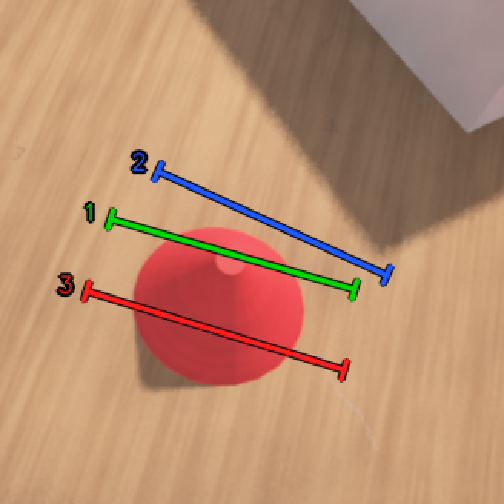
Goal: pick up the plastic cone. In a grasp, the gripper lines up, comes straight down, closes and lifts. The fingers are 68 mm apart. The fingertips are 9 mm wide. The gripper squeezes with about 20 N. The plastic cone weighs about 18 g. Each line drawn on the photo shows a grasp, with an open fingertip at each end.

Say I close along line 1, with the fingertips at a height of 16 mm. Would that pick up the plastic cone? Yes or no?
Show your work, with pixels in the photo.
Open fingertips: (110, 219) and (354, 289)
Way in: clear.
The fingers overlap it by 11 mm from their tips.
They meet a corner or a slope.
That's too steep for friction to hold.
Answer: No
